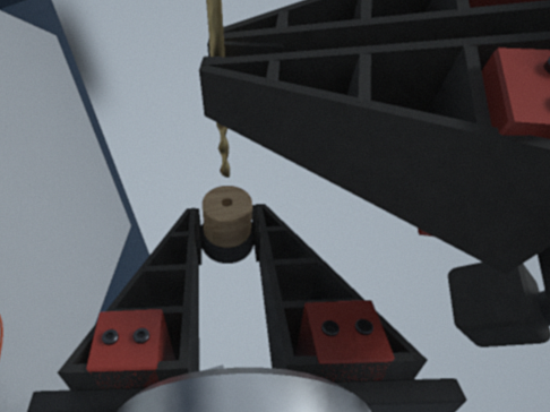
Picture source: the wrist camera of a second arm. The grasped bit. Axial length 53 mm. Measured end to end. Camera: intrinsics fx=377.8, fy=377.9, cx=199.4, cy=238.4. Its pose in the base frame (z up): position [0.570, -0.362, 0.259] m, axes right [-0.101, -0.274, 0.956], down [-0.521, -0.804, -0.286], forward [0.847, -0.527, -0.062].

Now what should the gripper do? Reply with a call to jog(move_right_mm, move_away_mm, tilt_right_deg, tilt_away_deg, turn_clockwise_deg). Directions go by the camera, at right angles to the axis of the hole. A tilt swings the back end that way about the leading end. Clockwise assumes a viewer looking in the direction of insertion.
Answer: jog(0.5, 1.9, 2, 0, 0)
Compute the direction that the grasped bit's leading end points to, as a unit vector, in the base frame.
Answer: [0.32, -0.94, -0.13]
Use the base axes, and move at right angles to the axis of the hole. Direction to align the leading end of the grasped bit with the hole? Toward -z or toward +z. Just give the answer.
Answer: +z
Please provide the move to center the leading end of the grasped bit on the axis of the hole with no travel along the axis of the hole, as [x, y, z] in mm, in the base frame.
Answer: [1.7, 0.5, 0.9]
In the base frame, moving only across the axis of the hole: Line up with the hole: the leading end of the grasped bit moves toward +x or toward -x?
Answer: +x
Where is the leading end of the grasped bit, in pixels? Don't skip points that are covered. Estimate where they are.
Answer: (225, 175)
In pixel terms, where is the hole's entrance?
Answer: (227, 202)
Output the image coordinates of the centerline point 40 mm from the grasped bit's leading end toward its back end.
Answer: (216, 45)
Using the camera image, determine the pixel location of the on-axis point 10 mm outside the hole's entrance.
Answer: (226, 180)
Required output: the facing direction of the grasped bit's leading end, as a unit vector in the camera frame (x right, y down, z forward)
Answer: [0.10, 0.62, 0.78]
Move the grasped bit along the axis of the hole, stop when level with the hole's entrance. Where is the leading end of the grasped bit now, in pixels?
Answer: (225, 206)
